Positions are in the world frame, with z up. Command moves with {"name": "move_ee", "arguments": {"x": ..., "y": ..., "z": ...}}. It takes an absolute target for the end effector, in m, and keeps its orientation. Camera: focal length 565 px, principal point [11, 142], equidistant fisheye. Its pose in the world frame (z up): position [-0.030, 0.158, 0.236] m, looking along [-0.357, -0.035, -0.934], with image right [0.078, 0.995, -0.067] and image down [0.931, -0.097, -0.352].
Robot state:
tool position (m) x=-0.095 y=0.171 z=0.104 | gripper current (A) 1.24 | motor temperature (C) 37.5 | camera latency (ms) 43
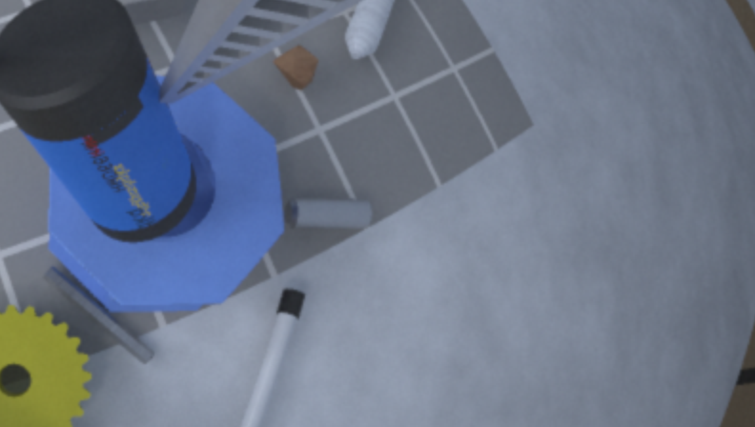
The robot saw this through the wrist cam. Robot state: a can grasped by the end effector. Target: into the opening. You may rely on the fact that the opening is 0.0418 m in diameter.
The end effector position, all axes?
x=-0.095 y=0.171 z=0.104

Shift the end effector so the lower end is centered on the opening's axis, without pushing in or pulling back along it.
{"name": "move_ee", "arguments": {"x": -0.102, "y": 0.182, "z": 0.104}}

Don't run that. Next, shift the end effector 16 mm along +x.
{"name": "move_ee", "arguments": {"x": -0.079, "y": 0.171, "z": 0.104}}
